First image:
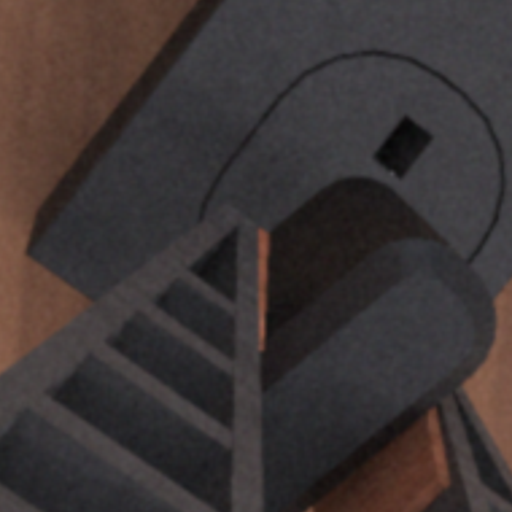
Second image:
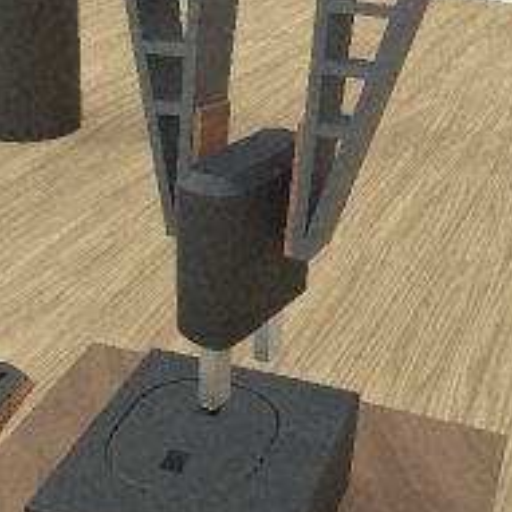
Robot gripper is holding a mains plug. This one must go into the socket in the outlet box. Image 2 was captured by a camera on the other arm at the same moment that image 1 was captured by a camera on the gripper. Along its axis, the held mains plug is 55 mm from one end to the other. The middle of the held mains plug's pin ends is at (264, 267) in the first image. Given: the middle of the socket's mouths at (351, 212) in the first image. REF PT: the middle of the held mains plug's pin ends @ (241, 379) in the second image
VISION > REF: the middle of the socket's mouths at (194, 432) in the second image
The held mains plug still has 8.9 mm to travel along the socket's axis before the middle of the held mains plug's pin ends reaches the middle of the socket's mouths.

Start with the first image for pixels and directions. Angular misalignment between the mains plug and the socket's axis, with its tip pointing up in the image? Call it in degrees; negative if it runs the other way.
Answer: -1

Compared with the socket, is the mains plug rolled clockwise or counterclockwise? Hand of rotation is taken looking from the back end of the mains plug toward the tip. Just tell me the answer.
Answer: clockwise

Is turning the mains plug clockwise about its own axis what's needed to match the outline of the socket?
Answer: no

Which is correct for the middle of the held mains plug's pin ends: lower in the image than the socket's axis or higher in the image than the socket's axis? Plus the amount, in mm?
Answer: 5.0 mm lower

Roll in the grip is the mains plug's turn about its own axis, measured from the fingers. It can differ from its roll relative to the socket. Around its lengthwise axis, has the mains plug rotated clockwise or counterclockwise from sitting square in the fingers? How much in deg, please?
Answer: 13° clockwise

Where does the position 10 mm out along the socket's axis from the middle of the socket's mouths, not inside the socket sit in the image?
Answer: (363, 228)

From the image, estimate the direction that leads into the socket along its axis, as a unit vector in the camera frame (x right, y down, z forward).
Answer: [-0.11, -0.19, 0.97]

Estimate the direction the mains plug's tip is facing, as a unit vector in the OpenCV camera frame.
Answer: [-0.12, -0.18, 0.98]

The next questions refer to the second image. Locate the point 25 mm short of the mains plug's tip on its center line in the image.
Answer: (245, 281)

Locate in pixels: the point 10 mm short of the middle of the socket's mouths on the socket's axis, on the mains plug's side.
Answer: (194, 395)

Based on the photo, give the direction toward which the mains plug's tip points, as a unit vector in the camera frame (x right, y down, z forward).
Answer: [-0.03, 0.75, 0.66]

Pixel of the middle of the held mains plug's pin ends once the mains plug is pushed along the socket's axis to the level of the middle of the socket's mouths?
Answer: (240, 411)

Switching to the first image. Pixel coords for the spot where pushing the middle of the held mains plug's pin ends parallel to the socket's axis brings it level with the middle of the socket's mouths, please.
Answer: (257, 251)
